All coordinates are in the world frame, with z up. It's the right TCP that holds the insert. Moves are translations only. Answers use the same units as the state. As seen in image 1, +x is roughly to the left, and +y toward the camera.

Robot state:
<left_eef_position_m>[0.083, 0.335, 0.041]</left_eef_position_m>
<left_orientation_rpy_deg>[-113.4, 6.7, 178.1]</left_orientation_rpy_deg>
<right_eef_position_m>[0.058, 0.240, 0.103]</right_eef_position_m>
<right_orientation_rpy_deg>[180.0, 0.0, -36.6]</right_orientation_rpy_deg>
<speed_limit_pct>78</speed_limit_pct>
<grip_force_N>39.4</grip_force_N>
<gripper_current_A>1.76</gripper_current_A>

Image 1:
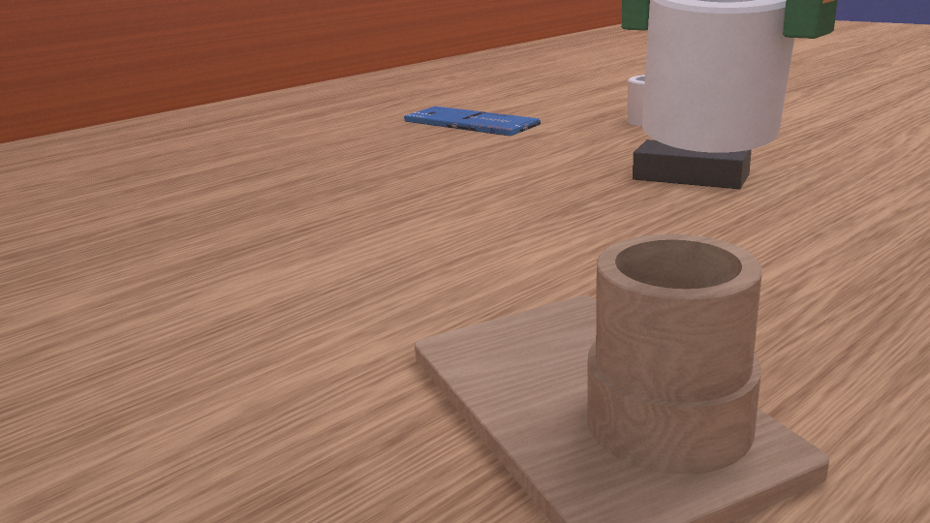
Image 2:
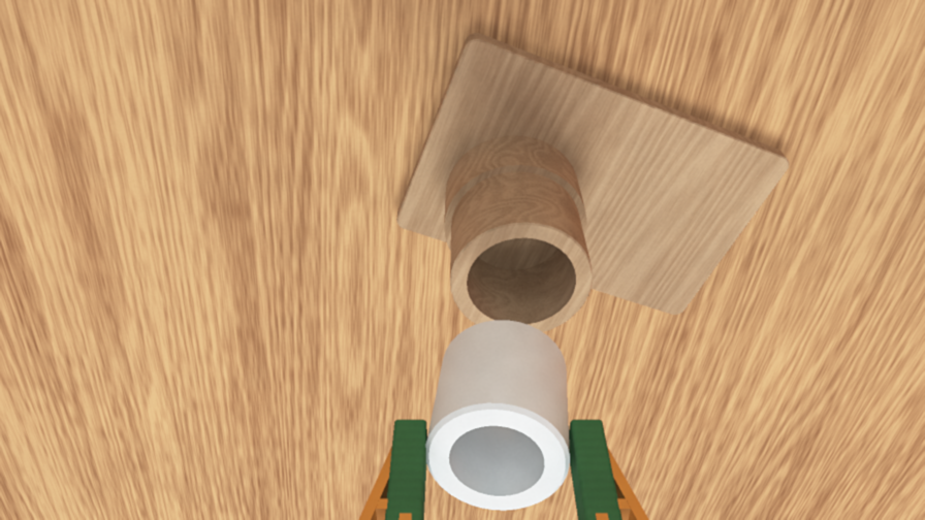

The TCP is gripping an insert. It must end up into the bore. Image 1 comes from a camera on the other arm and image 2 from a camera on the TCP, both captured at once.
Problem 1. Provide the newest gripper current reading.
1.76 A
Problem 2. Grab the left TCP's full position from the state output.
[0.083, 0.335, 0.041]
